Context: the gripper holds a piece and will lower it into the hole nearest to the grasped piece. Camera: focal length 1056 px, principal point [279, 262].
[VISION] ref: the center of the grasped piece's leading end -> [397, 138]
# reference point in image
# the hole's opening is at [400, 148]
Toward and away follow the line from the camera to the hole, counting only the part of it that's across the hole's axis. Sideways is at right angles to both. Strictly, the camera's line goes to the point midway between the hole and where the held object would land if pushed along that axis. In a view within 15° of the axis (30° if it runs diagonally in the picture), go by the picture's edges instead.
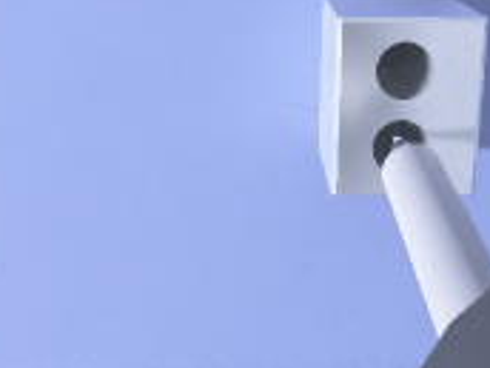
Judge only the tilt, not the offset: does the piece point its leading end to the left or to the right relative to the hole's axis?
right
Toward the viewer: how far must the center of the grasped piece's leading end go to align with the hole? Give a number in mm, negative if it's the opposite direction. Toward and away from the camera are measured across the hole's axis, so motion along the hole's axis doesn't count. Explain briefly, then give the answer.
Leading end at [397, 138], hole at [400, 148]
Gap along the axis ≈ 3.6 mm
Pushed straight in, it lands at [395, 135]
Its miss has a component of 13.8 px toward the viewer
Scale that way ≈ 4.23 px/mm
Offset = 13.8 / 4.23 = 3.3 mm
So: -3.3
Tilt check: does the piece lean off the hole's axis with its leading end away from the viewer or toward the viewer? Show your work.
Leading end at [397, 138]
50 mm back along its center line: [433, 220]
If it were straight, that would be at [434, 203]
The difference has a component of 14.5 px away from the viewer
At about 5.22 px/mm, that's 14.5 / 5.22 = 2.8 mm
Its rear end leans asin(2.8 / 50) = 3° that way, so its leading end points toward the viewer
So: toward
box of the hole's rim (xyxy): [372, 120, 428, 175]
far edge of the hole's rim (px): [414, 171]
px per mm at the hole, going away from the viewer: 4.2
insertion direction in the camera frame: [-0.03, -0.34, 0.94]
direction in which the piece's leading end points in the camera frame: [-0.03, -0.40, 0.92]
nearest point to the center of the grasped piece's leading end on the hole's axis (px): [402, 151]
